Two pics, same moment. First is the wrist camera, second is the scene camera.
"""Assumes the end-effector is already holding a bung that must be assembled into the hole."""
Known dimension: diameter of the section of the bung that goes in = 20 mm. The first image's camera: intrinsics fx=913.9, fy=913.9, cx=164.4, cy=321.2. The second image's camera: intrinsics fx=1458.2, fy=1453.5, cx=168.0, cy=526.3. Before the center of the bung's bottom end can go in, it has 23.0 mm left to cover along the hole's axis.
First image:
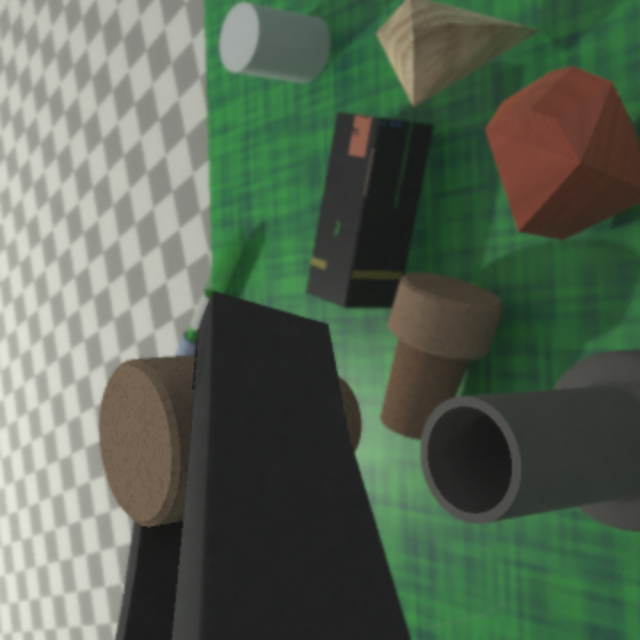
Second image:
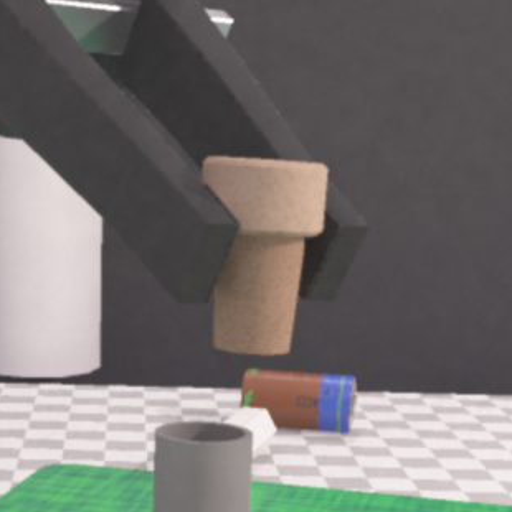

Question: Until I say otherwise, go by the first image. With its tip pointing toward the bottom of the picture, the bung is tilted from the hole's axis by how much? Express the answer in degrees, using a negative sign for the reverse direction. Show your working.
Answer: Tip at [330, 418]
30 mm back along its center line: [195, 435]
If it were straight, that would be at [197, 429]
The difference has a component of 5.2 px toward the bottom of the picture
At about 5.81 px/mm, that's 5.2 / 5.81 = 0.9 mm
Its back end leans asin(0.9 / 30) = 2° that way, so its tip points toward the top of the picture
So: -2
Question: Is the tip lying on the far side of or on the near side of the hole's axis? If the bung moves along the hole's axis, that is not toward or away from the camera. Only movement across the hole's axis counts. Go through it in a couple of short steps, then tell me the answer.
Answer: The first image: tip at [330, 418], hole at [467, 459]
The second image: tip at [251, 348], hole at [204, 432]
Let g be the gap along the axis, d the offset away from the first image's camera, and s the offset downward in the first image
s ≈ -10.3 mm
In the first image it looks 23.2 mm out along the axis: 0.67 g + 0.75 d + 0.03 s = 23.2
In the second image it looks 19.8 mm out along the axis: 0.97 g - 0.02 d + 0.23 s = 19.8
Solving: g = 23.1 mm, d = 10.7 mm
So: Far side
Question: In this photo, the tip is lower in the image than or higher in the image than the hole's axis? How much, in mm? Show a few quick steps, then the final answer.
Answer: Tip at [330, 418], hole at [467, 459]
Gap along the axis ≈ 23.0 mm
Pushed straight in, it lands at [417, 411]
Its miss has a component of 53.2 px toward the top of the picture
Scale that way ≈ 5.14 px/mm
Offset = 53.2 / 5.14 = 10.4 mm
So: Higher, 10.4 mm
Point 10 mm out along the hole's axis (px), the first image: [430, 464]
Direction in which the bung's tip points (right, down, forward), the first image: [0.87, -0.04, 0.49]
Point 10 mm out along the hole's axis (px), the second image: [205, 391]
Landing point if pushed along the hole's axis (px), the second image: [246, 444]
